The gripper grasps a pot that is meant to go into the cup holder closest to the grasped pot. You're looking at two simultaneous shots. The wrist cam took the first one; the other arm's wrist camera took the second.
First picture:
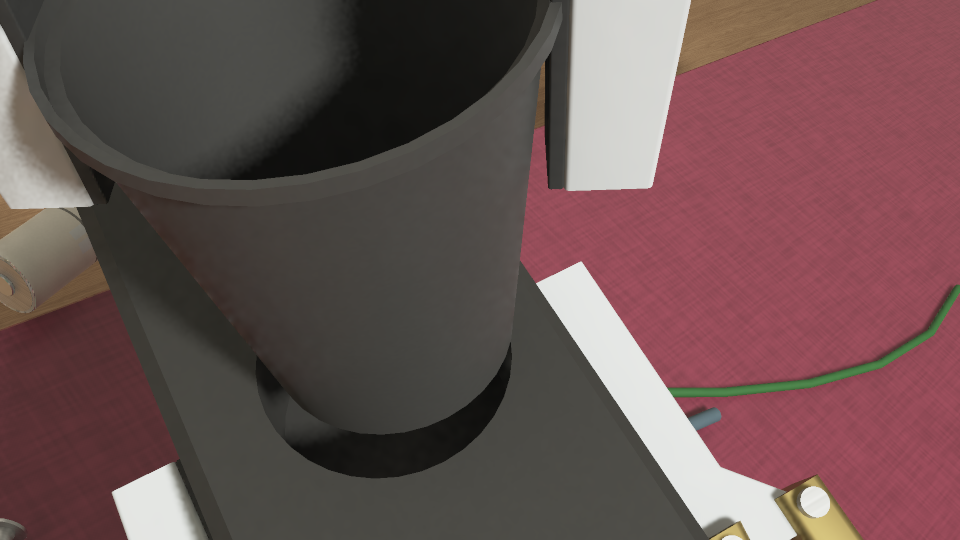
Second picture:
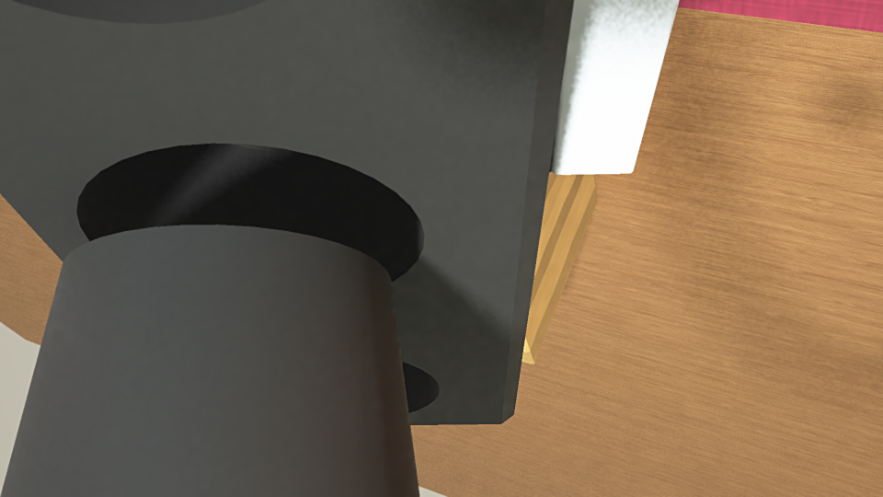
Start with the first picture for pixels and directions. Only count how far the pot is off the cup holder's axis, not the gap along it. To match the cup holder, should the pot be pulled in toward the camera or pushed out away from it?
Pulled in
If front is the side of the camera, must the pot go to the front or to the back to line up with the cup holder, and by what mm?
To the front, 2.0 mm.
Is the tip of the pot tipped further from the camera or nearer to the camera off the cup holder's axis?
Nearer
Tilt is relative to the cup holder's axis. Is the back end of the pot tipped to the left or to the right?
left
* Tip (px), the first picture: [391, 324]
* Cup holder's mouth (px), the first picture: [384, 354]
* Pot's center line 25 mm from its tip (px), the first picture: [358, 209]
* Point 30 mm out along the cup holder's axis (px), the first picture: [359, 241]
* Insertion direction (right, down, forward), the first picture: [0.01, 0.52, 0.86]
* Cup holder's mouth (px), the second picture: [255, 237]
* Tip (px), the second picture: [232, 282]
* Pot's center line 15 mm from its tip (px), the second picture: [224, 423]
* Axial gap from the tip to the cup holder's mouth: 4.7 mm
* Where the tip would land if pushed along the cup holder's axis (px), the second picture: [237, 243]
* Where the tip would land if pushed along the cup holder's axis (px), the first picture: [394, 340]
